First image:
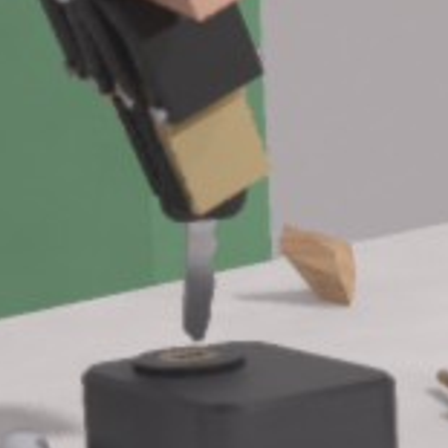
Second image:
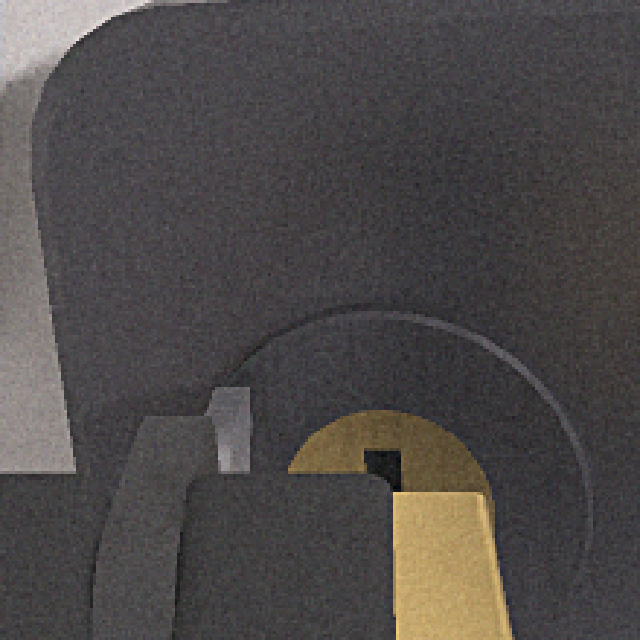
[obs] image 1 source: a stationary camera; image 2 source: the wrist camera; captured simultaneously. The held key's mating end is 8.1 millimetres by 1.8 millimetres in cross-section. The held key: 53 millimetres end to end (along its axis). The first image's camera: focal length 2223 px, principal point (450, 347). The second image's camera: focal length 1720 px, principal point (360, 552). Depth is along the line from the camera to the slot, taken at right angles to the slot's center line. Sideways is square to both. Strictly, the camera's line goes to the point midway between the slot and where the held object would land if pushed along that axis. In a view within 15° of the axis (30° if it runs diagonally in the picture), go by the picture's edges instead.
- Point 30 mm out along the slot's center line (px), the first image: (181, 231)
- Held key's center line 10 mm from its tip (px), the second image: (225, 458)

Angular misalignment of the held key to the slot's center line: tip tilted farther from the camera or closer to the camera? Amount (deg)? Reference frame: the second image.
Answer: Farther, 5°

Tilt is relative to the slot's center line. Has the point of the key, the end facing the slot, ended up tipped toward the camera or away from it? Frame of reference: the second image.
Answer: Away from it
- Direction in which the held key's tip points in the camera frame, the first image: [-0.08, 0.94, 0.32]
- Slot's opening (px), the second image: (386, 511)
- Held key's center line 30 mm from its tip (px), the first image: (202, 222)
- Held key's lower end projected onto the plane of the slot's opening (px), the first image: (197, 346)

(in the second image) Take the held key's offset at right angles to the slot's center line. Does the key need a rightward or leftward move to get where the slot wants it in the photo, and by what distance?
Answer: Rightward, 11.8 mm

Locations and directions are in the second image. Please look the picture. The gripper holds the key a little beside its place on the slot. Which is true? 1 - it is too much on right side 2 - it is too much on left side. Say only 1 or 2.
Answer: 2
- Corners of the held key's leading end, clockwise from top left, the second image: (221, 386), (250, 386), (251, 422), (223, 423)
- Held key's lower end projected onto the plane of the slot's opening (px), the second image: (241, 397)
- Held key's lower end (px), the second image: (236, 404)
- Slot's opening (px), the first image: (188, 356)

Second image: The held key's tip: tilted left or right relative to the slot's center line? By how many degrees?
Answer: Left, 8°

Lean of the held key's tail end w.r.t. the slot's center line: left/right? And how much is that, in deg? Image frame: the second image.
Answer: Right, 8°
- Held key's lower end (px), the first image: (197, 340)

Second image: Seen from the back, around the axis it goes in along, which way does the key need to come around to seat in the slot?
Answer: Counterclockwise
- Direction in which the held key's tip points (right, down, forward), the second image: [0.00, -0.39, 0.92]

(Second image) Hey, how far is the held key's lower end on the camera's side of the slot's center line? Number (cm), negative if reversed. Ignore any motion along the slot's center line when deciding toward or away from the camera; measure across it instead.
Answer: 0.21

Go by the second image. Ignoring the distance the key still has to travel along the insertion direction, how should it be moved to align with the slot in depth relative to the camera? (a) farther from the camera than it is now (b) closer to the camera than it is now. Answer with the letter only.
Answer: a

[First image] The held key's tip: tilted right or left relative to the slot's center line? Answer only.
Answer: Left

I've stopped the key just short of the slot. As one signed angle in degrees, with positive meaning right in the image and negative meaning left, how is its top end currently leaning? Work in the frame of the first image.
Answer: 5°
